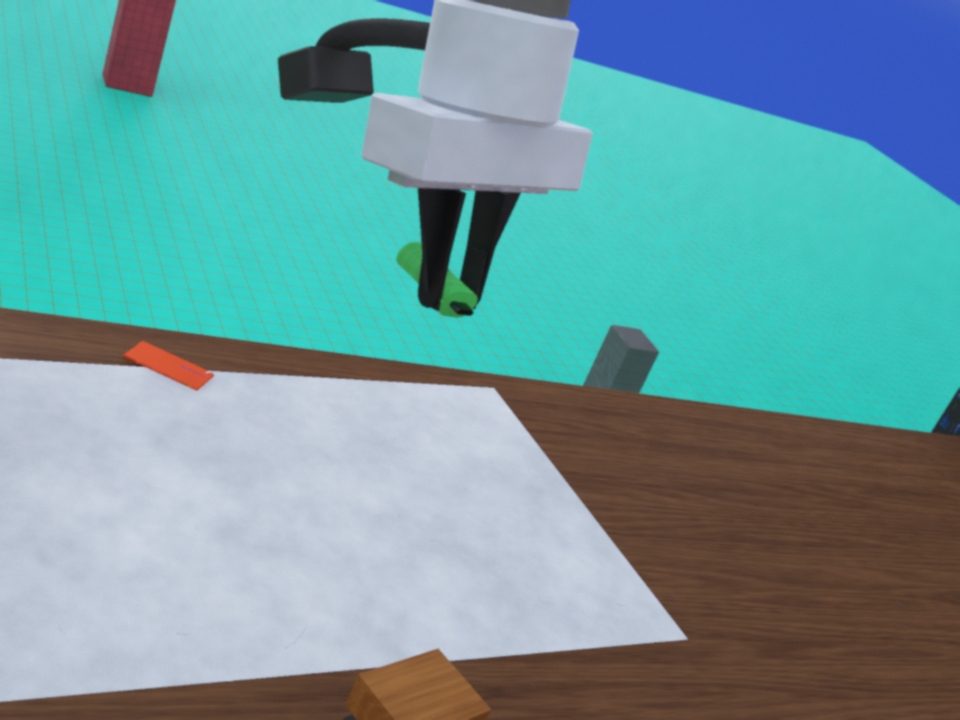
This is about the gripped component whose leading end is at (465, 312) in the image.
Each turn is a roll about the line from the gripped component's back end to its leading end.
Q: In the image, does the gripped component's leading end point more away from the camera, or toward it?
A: toward
